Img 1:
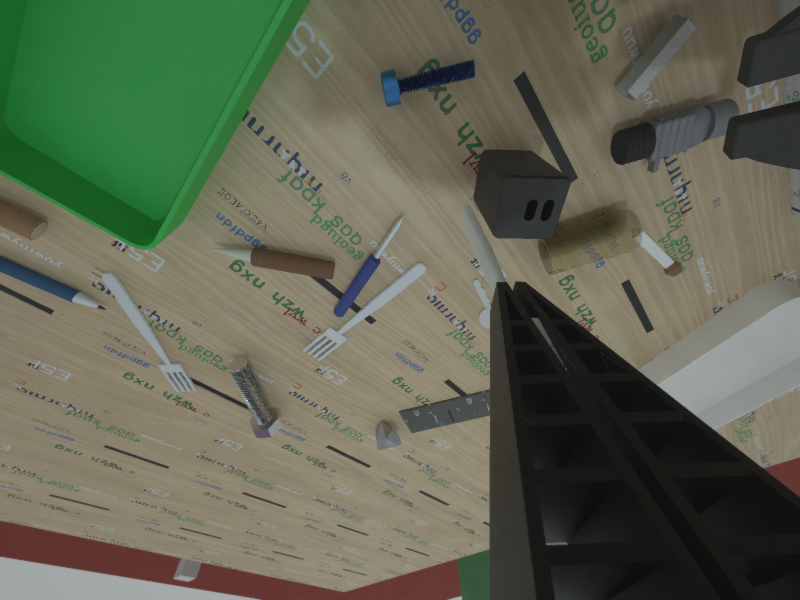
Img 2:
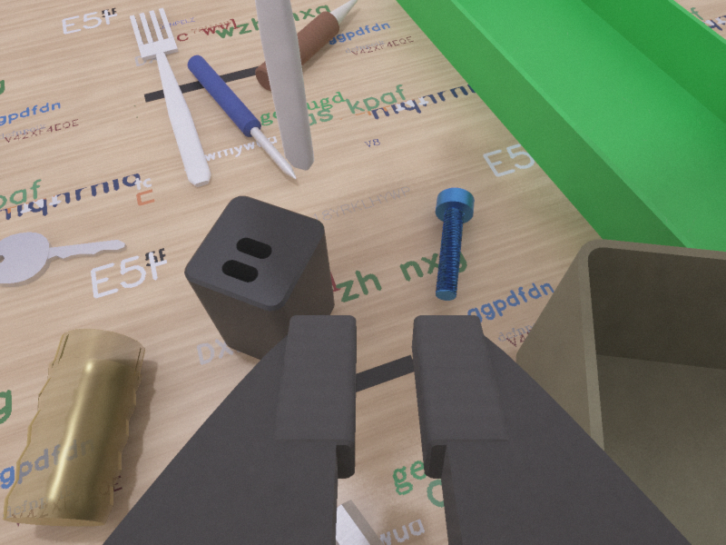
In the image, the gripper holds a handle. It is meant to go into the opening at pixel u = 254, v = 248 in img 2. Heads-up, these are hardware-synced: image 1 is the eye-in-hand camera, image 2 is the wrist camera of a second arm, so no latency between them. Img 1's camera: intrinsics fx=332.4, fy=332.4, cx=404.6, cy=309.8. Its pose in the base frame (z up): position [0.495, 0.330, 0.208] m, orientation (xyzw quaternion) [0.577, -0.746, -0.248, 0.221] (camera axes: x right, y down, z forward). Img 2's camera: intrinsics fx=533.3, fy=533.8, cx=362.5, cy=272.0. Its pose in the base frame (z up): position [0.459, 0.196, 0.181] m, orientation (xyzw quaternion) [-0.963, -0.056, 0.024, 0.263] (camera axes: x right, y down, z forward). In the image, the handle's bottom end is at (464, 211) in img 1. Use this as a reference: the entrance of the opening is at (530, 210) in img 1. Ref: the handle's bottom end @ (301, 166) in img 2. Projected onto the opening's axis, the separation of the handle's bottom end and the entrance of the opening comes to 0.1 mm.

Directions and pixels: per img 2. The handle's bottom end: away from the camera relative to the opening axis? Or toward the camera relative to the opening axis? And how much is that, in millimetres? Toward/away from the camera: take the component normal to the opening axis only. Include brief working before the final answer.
Img 2: leading end at (301, 166), opening at (254, 248)
Img 1: leading end at (464, 211), opening at (530, 210)
Let g be the gap along the axis, d the offset away from img 2's camera, and s the offset to the right in img 2
s ≈ 20.0 mm
In img 2 it looks 20.2 mm out along the axis: 0.58 g + 0.81 d - 0.09 s = 20.2
In img 1 it looks -22.8 mm across the axis (right is positive): -0.98 d + 0.19 s = -22.8
Solving: g = 0.0 mm, d = 27.1 mm
Answer: 27.1 mm away
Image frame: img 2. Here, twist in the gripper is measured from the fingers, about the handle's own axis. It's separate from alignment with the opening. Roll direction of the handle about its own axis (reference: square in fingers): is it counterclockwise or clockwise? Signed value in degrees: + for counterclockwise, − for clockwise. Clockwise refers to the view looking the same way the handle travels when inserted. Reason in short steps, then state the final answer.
Across its leading end, its midline runs from (292, 163) to (309, 168)
Square in the fingers, that would run from (292, 163) to (309, 168)
So it's rolled about 0°
Answer: 0
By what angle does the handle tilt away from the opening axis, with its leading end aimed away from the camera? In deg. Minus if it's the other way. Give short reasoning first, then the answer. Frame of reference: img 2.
If it were straight, the handle would be seen about 42° from end-on
It's seen about 42° from end-on
Its back end leans 42 - 42 = 0°
Answer: 0
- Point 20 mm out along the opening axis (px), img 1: (545, 227)
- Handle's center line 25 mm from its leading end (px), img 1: (474, 233)
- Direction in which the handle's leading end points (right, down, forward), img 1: [-0.04, -0.63, 0.78]
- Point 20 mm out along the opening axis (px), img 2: (239, 206)
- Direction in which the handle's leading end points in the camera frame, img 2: [0.02, 0.51, 0.86]
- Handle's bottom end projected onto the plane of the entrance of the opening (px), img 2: (301, 166)
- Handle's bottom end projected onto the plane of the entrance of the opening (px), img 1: (464, 211)
